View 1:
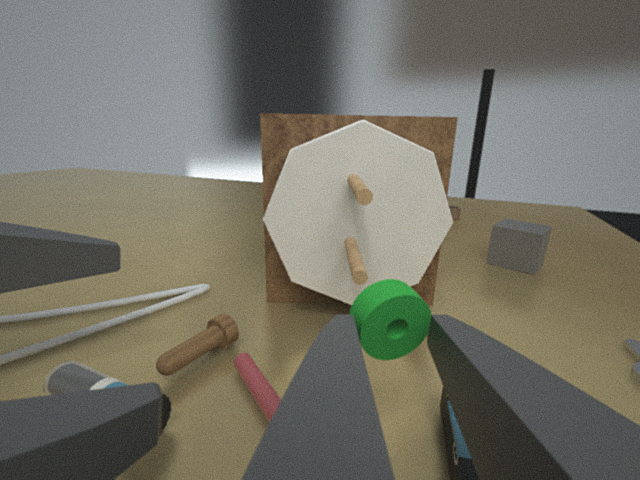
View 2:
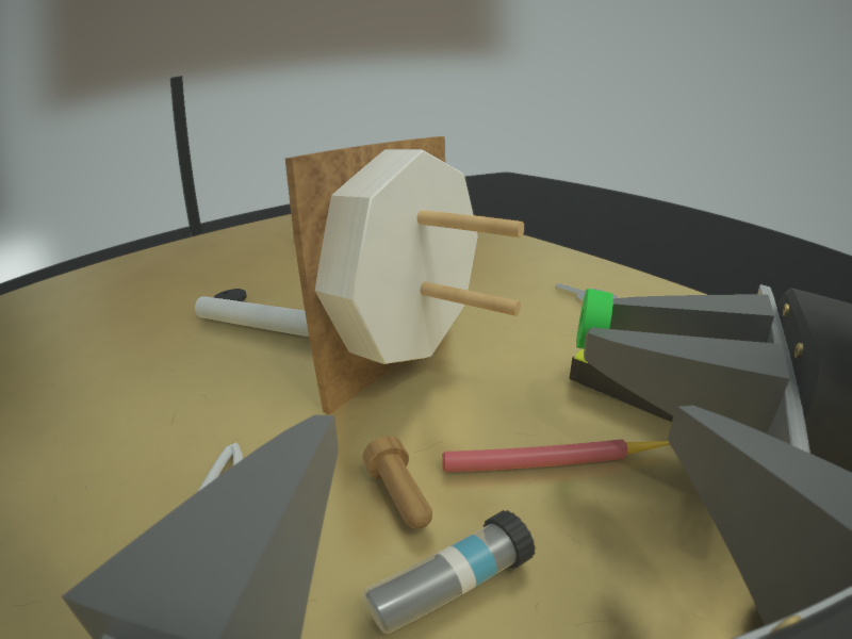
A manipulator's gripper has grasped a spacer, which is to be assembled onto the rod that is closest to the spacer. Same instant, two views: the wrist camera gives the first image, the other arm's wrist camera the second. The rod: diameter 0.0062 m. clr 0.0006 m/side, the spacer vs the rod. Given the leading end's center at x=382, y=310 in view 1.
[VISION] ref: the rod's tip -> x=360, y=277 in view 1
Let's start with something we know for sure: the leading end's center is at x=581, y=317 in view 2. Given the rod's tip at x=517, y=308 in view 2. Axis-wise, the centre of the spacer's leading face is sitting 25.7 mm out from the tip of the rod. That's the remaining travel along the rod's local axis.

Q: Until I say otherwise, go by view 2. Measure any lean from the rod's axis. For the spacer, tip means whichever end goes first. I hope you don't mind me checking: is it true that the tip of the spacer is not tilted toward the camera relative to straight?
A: No
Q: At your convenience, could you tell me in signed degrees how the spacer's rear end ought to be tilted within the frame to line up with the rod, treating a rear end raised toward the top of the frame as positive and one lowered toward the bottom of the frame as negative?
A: -2°
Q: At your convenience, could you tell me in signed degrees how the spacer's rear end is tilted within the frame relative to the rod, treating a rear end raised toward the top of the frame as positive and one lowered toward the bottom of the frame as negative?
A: +2°
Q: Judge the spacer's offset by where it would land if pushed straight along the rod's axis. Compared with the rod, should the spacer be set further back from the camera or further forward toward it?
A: Further forward
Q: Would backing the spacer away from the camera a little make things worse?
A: Yes
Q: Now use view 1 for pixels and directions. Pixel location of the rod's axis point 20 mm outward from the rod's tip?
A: x=366, y=301
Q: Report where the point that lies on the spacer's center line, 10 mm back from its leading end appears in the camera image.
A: x=396, y=329
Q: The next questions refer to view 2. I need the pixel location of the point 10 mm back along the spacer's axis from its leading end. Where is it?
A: x=606, y=322
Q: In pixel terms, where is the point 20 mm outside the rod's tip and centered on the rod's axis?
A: x=564, y=319
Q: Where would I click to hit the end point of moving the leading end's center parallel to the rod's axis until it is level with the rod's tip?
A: x=522, y=304
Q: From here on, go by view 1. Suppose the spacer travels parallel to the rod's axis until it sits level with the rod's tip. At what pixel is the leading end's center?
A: x=371, y=278
